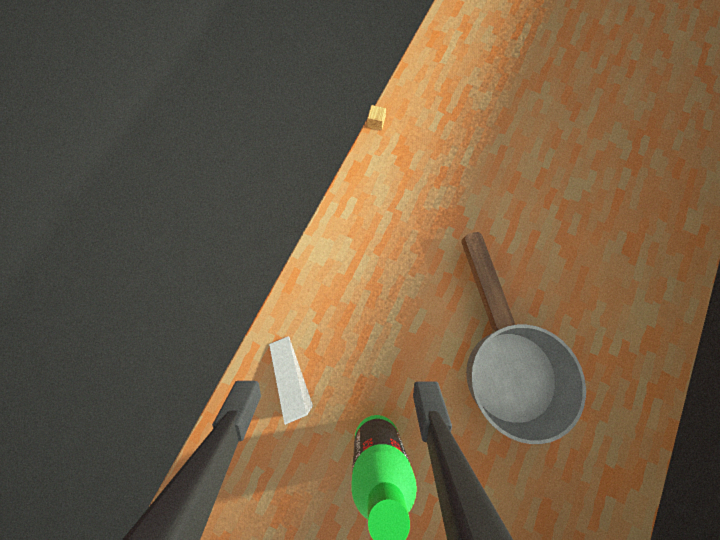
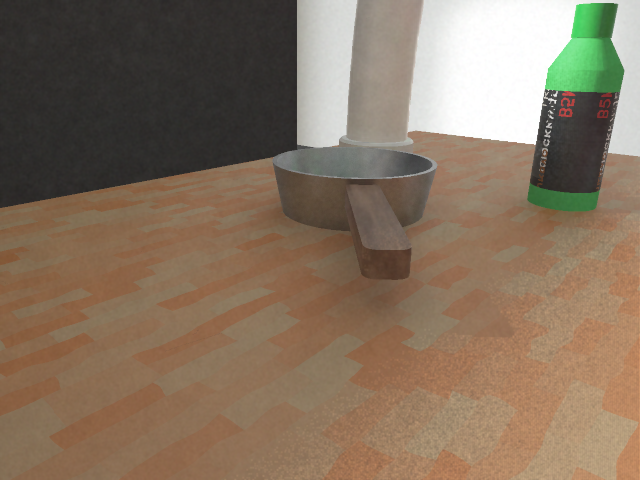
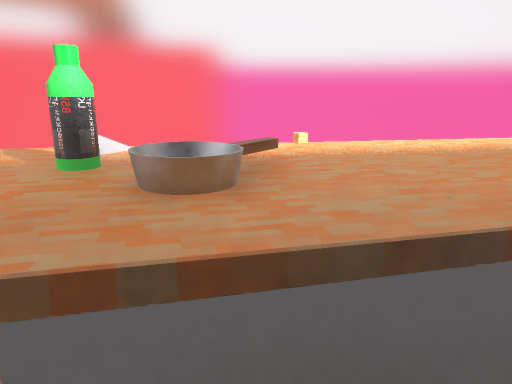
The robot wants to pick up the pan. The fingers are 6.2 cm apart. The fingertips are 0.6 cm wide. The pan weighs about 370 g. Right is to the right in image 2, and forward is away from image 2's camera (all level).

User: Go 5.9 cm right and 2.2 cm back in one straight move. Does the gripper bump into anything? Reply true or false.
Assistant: false
